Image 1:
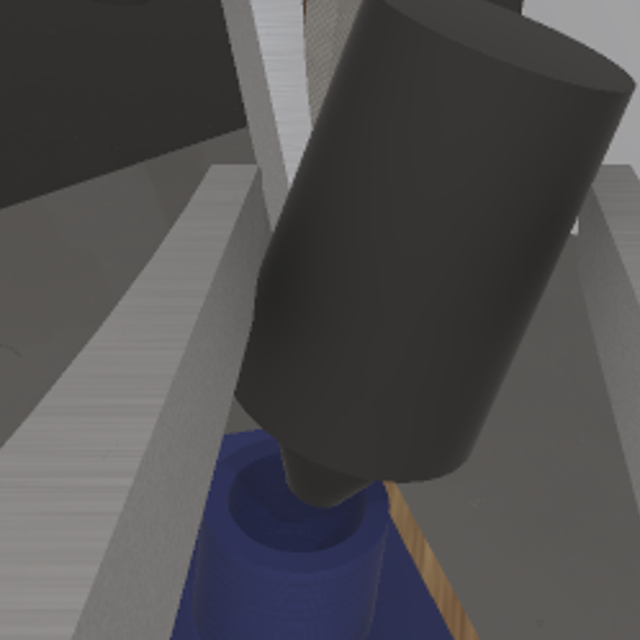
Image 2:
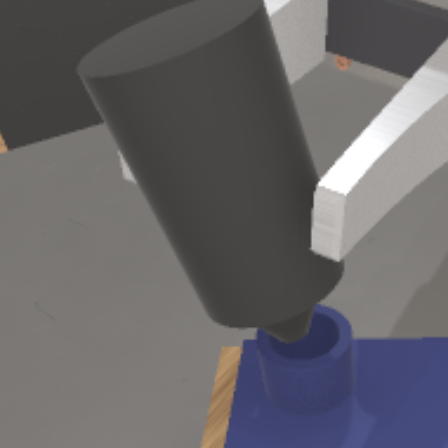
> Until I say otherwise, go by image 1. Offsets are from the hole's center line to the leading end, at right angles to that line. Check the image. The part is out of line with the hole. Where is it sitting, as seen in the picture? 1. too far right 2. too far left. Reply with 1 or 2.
1

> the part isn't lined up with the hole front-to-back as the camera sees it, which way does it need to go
forward, toward the camera

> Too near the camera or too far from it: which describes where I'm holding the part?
Too far from it.

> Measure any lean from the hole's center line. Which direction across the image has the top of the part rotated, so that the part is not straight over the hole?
Right

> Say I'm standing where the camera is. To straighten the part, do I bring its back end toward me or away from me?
Toward

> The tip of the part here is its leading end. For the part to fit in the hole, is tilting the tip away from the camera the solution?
Yes
